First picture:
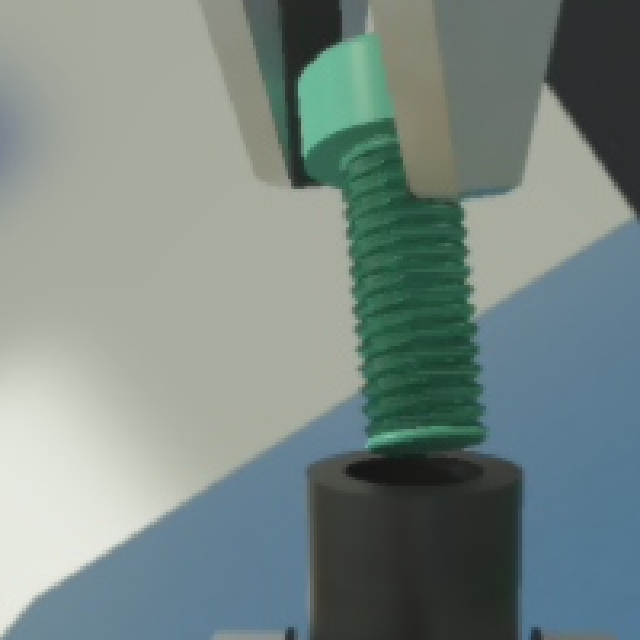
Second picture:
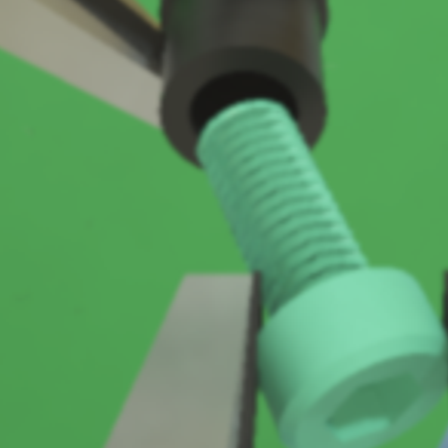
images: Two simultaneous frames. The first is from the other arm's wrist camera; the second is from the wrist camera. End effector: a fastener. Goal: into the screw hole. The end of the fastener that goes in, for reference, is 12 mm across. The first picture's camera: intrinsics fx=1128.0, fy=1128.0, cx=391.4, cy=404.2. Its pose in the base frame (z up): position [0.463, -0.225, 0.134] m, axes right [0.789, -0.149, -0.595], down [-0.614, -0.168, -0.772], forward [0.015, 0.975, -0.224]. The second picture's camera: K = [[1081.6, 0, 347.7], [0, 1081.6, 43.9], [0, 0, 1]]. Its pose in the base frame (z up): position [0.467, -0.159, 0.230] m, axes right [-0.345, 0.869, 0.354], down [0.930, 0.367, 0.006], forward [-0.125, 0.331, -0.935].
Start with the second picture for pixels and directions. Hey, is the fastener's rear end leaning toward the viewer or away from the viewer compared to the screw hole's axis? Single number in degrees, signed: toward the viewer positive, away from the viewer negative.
-7
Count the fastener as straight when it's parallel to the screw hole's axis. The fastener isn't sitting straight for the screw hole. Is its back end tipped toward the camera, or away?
Away
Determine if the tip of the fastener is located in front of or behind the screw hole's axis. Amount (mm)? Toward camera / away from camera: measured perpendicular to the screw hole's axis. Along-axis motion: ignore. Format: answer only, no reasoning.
2 mm behind
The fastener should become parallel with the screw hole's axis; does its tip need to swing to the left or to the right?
right
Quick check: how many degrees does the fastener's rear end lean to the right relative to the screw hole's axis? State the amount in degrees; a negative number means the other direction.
+19
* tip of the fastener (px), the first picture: (427, 445)
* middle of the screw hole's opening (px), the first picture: (414, 469)
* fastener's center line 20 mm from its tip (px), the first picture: (407, 241)
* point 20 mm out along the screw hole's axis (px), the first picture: (414, 252)
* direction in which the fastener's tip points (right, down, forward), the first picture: [0.09, 0.98, -0.18]
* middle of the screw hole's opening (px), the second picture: (243, 114)
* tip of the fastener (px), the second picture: (244, 136)
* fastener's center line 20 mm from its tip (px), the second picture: (306, 265)
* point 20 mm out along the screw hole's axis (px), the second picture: (242, 233)
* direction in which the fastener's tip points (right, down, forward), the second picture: [-0.39, -0.63, 0.67]
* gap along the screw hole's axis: 2 mm
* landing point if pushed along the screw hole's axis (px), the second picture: (244, 125)
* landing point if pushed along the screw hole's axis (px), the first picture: (427, 467)
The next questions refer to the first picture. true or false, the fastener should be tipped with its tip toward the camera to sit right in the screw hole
false
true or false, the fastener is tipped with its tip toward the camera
true
